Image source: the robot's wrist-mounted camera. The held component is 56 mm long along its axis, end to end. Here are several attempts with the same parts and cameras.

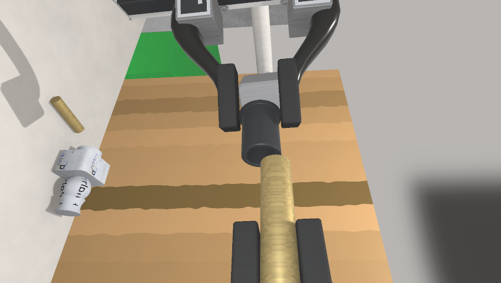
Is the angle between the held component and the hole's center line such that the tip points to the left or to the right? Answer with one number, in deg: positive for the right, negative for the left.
2

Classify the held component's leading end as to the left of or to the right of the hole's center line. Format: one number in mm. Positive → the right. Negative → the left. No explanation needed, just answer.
6

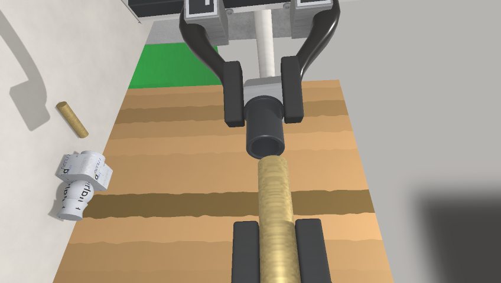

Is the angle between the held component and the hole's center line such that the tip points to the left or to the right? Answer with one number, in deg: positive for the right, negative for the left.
0

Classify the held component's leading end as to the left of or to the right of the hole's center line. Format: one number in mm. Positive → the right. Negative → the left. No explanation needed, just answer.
3

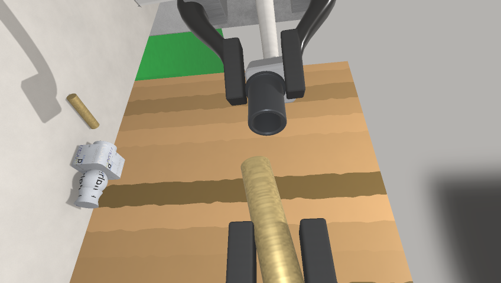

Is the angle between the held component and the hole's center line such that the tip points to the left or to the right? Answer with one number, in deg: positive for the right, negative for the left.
-11

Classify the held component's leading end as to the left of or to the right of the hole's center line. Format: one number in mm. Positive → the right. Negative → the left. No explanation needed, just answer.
-6

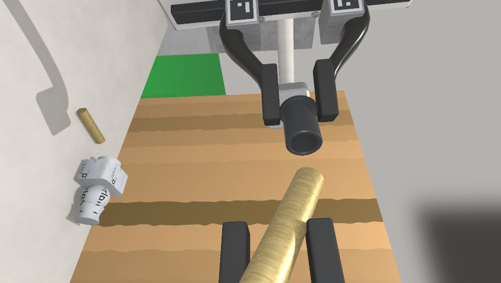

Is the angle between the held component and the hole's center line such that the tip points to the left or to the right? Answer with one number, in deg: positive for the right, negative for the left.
21

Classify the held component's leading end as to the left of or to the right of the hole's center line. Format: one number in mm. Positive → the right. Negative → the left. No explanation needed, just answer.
0
